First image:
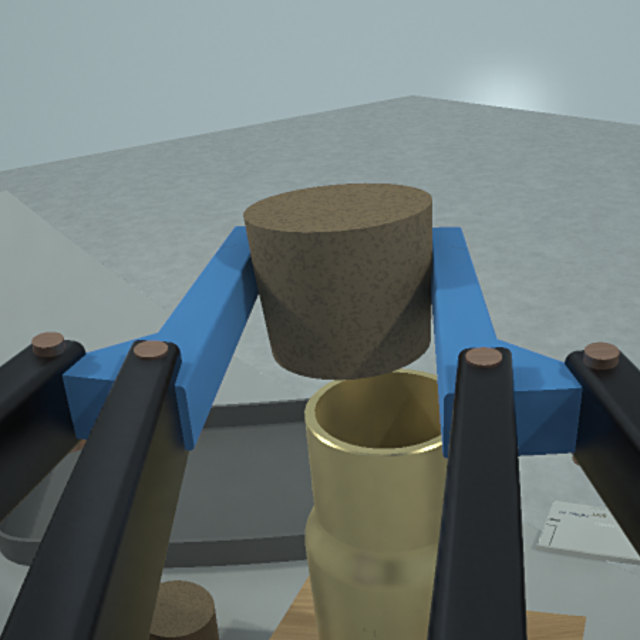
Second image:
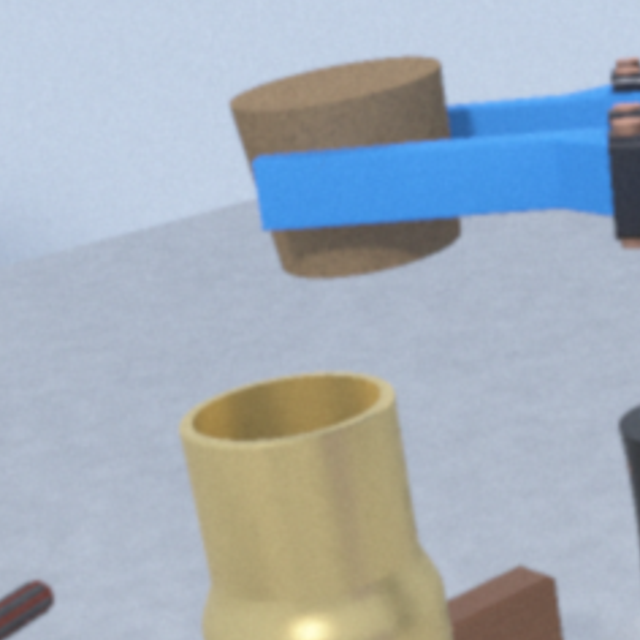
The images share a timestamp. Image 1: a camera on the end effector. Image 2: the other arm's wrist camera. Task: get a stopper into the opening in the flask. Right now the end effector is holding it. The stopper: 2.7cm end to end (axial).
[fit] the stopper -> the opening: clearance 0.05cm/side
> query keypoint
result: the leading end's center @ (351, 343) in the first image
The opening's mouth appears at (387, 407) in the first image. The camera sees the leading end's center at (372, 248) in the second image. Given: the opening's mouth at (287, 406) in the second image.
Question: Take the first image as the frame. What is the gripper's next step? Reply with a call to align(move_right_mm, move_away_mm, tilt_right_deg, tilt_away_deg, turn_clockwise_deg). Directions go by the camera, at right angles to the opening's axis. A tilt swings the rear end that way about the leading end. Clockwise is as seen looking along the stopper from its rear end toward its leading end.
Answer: align(6.7, 19.5, 2, -3, 0)
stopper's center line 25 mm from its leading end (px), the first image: (338, 216)
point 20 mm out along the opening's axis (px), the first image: (384, 330)
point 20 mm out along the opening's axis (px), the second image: (266, 294)
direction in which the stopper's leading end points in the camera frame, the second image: [0.16, 0.91, 0.39]
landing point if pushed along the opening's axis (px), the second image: (397, 405)
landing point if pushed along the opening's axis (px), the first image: (358, 459)

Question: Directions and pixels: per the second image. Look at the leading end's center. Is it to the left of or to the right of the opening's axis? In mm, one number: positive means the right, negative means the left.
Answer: 18.4

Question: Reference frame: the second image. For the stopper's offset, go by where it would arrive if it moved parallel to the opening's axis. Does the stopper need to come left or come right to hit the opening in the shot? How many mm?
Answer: Left, 18.4 mm
